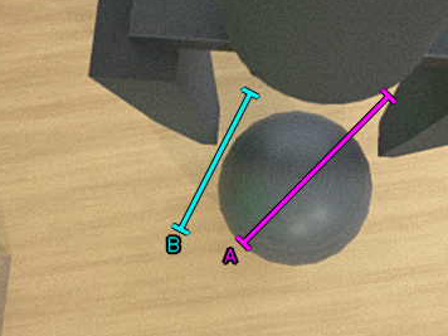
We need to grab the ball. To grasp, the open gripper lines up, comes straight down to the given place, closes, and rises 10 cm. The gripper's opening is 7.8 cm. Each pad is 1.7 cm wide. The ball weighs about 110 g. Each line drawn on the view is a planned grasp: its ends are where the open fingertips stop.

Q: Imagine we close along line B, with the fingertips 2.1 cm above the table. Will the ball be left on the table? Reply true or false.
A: true
